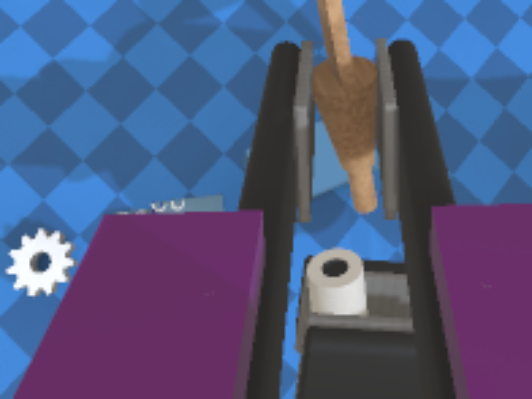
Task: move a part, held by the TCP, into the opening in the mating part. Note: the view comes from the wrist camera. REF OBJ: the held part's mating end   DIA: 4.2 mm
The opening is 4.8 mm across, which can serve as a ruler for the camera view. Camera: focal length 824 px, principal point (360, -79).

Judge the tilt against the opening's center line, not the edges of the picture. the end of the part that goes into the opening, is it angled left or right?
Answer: right
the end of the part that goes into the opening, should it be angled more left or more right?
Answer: left
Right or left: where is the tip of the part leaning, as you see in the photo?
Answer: right
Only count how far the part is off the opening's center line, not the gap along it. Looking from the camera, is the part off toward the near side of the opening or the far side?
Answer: Far side
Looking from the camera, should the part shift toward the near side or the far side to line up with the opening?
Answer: Near side
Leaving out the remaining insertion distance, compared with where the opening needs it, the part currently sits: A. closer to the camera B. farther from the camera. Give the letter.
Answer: B
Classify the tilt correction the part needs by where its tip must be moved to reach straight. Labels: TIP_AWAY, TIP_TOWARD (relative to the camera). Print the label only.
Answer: TIP_TOWARD
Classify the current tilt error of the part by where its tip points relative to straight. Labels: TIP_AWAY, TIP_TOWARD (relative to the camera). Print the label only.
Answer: TIP_AWAY
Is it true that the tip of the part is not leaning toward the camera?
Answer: Yes
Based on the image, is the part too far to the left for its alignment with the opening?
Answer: No
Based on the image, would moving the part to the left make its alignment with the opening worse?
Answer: No
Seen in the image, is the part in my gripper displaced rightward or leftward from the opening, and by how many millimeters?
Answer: Rightward, 6.6 mm
